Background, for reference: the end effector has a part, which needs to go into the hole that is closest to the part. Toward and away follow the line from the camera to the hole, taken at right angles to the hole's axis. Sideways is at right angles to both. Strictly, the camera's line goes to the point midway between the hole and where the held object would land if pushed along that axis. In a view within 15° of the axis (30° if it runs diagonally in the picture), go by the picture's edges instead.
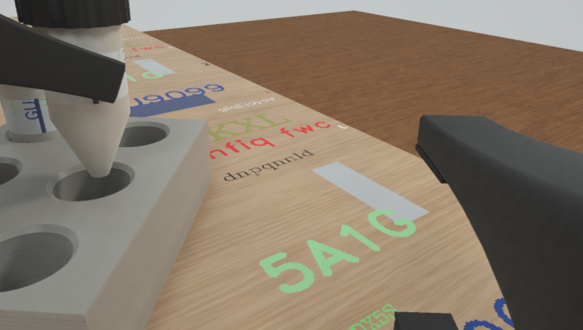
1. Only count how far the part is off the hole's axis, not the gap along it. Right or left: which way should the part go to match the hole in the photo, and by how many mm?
Left, 3.4 mm
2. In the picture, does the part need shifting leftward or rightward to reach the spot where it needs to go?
It needs shifting leftward.
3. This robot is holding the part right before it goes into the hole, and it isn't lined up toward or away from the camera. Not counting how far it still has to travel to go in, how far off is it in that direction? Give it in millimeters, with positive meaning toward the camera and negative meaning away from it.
-1.5 mm
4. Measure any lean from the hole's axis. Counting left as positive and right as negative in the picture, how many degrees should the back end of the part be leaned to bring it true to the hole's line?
2°
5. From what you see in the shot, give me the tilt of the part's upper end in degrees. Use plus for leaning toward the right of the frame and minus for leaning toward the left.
2°
